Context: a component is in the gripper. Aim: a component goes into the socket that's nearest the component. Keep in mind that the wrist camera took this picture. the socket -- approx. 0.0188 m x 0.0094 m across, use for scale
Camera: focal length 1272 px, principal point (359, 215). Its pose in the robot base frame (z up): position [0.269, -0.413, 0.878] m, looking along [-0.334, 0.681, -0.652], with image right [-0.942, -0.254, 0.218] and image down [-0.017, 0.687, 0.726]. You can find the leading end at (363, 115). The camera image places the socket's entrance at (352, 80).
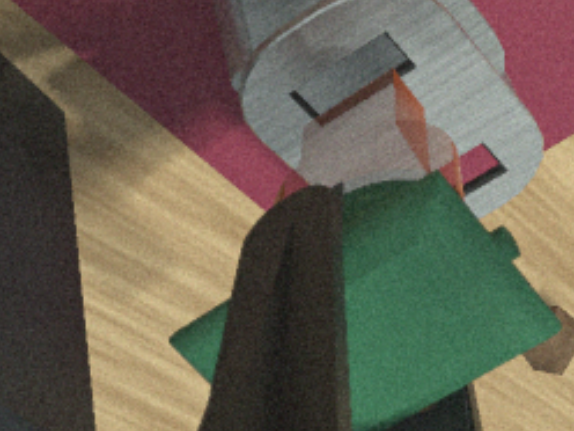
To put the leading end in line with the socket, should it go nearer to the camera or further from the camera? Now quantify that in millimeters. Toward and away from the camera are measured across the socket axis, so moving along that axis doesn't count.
0.1 mm nearer
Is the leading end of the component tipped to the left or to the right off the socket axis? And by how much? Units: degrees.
8° right
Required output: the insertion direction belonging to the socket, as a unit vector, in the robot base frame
[0.00, 0.00, -1.00]
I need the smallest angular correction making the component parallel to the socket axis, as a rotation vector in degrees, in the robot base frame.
[-13, -16, 0]
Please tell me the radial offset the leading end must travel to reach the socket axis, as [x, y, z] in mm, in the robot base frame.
[0.0, -0.2, 0.0]
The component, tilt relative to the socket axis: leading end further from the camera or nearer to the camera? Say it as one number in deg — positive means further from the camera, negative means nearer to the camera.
19
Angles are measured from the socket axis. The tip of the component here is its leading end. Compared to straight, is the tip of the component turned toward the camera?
No
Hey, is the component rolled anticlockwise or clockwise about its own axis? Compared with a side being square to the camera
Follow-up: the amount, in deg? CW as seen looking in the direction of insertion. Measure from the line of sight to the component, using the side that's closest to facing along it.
36° anticlockwise
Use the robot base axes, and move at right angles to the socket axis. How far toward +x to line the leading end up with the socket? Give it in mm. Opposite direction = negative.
0.0
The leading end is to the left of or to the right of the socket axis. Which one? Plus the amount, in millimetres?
0.1 mm left
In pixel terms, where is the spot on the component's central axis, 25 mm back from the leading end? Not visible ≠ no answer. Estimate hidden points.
(363, 192)
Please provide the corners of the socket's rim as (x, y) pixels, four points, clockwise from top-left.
(292, 94), (384, 35), (412, 66), (322, 123)
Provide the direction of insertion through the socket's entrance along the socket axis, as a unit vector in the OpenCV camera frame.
[-0.22, -0.73, 0.65]
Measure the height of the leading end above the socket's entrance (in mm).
8.6
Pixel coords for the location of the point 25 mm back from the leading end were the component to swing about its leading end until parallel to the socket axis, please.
(399, 225)
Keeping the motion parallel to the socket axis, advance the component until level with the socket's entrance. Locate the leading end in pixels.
(352, 81)
